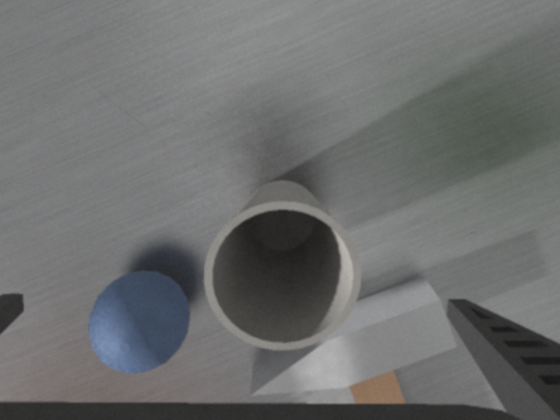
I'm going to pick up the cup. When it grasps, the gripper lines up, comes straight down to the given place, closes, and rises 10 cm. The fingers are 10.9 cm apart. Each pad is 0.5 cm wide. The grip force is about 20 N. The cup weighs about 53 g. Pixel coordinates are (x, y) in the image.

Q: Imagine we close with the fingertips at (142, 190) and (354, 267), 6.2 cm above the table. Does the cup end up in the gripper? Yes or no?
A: Yes
